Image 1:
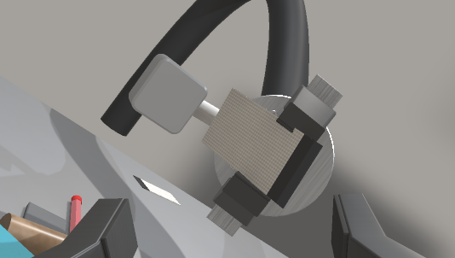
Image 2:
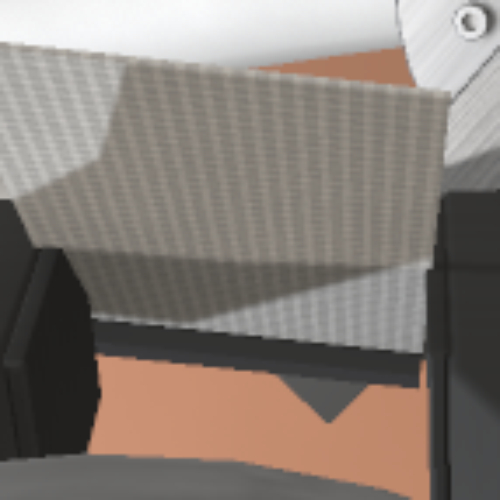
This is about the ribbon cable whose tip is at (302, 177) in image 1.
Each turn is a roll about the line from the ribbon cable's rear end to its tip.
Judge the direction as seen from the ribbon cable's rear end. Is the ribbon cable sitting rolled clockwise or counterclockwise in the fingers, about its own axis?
Clockwise

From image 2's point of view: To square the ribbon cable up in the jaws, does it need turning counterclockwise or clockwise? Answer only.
Counterclockwise

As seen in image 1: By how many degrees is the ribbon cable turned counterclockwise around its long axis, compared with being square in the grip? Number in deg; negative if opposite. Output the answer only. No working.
7
